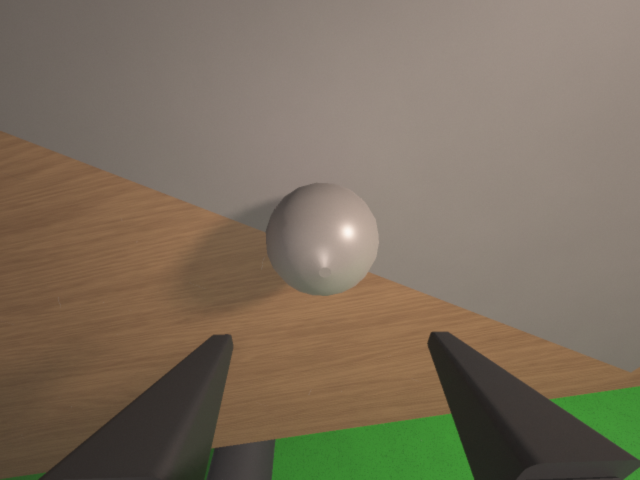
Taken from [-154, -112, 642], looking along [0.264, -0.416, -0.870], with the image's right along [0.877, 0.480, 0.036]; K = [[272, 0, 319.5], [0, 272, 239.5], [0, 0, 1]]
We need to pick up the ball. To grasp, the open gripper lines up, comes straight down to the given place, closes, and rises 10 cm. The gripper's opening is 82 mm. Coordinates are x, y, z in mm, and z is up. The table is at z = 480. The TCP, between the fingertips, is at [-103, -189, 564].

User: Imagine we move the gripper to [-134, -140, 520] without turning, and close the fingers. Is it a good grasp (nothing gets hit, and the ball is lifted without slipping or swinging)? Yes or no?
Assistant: No

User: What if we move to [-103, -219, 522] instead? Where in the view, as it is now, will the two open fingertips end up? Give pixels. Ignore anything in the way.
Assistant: [231, 315] and [369, 314]

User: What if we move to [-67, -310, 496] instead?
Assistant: [244, 376] and [340, 374]

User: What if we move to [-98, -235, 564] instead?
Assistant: [209, 403] and [376, 399]

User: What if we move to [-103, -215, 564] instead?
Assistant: [212, 376] and [392, 372]
